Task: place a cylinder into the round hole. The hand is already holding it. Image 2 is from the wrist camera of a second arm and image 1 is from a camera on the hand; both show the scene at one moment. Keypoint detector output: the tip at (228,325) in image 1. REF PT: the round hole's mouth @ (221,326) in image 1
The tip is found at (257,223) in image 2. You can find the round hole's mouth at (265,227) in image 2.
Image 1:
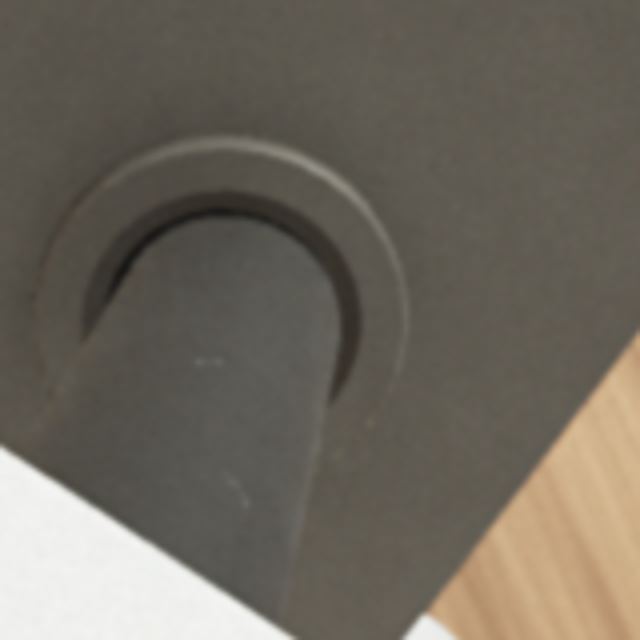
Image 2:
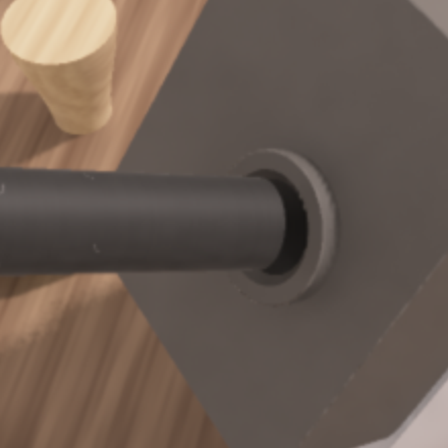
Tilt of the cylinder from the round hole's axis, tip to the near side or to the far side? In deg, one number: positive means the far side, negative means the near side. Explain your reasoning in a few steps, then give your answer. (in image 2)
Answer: If it were straight, the cylinder would be seen about 45° from end-on
It's seen about 55° from end-on
Its tail end leans 55 - 45 = 10° to the far side, so its tip points to the near side
Final answer: -10

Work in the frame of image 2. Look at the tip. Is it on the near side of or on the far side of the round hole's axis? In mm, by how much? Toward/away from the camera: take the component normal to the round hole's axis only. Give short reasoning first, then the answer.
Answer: Image 2: tip at (257,223), round hole at (265,227)
Image 1: tip at (228,325), round hole at (221,326)
Let g be the gap along the axis, d the offset away from image 2's camera, and s the offset downward in image 2
s ≈ -0.9 mm
In image 2 it looks 1.6 mm out along the axis: 0.71 g + 0.71 d = 1.6
In image 1 it looks 0.5 mm across the axis (right is positive): -1.0 d + 0.03 s = 0.5
Solving: g = 2.8 mm, d = -0.5 mm
Final answer: 0.5 mm to the near side

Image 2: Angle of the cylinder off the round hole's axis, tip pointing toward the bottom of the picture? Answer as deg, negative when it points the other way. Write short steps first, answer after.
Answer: Tip at (257,223)
30 mm back along its center line: (122,222)
If it were straight, that would be at (137,232)
The difference has a component of 10.9 px toward the top of the picture
At about 5.57 px/mm, that's 10.9 / 5.57 = 2.0 mm
Its tail end leans asin(2.0 / 30) = 4° that way, so its tip points toward the bottom of the picture
Final answer: 4

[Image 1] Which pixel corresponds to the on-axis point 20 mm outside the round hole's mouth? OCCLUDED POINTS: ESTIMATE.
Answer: (239,406)

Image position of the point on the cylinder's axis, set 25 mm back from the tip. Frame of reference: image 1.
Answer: (190,420)

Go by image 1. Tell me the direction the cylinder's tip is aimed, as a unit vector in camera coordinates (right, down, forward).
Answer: [0.15, -0.49, 0.86]

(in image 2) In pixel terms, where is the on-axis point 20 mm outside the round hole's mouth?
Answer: (190,233)

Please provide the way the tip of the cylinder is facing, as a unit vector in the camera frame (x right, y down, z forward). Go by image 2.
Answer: [0.80, 0.04, 0.60]

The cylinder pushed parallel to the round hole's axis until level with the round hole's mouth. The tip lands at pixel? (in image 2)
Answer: (267,222)

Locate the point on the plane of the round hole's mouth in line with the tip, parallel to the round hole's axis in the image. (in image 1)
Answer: (225,315)

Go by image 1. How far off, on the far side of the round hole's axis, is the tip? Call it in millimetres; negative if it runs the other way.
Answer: -0.9
